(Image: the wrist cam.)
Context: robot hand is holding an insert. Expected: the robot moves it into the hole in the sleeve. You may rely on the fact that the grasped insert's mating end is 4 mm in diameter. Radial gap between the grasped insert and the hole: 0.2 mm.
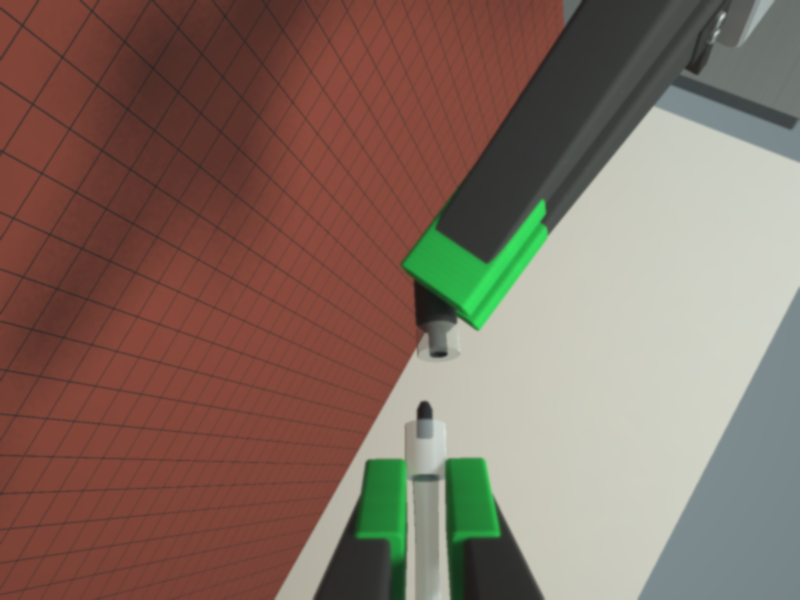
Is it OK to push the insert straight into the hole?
No. Tilt the insert's back end 2 degrees to the right, pivoting on its tip. Move the insert 4.1 mm to the right and 4.2 mm toward the viewer. Then push it straight in.
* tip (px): (424, 401)
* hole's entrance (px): (438, 354)
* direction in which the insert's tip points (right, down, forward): [-0.01, -0.91, 0.42]
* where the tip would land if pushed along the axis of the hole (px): (422, 361)
